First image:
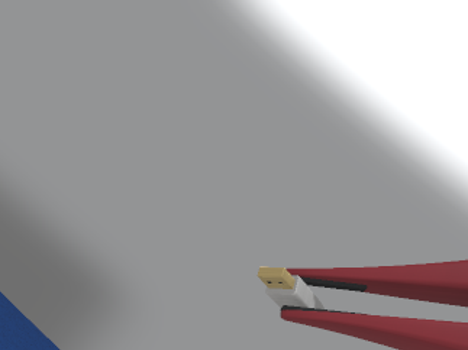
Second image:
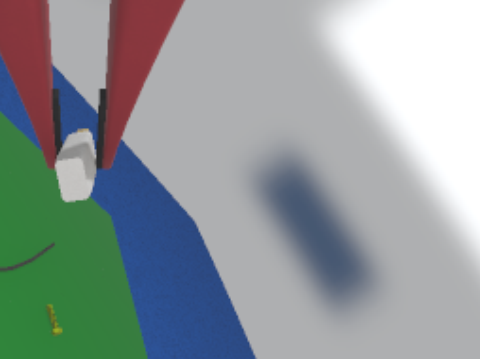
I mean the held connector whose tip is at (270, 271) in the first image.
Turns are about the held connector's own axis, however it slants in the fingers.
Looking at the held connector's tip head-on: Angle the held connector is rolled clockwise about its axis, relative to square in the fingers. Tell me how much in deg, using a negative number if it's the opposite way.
11
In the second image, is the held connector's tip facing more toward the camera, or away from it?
Away
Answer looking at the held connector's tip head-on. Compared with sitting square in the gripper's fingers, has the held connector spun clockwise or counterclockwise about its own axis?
Clockwise
